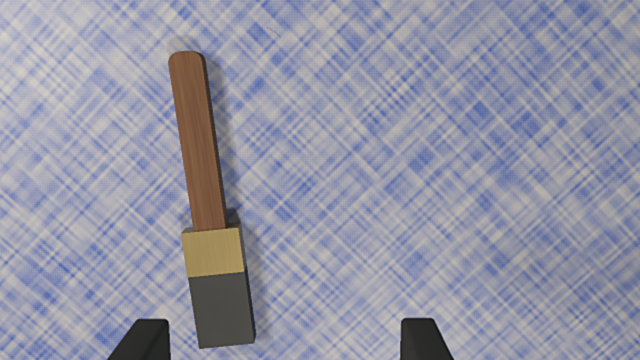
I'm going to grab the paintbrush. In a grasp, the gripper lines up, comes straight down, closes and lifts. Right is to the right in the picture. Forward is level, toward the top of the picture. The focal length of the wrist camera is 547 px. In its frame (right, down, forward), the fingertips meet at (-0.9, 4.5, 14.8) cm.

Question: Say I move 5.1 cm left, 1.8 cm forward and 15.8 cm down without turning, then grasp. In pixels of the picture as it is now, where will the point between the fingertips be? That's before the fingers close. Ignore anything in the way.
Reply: (207, 178)

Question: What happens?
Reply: The fingers miss it, and close on air.
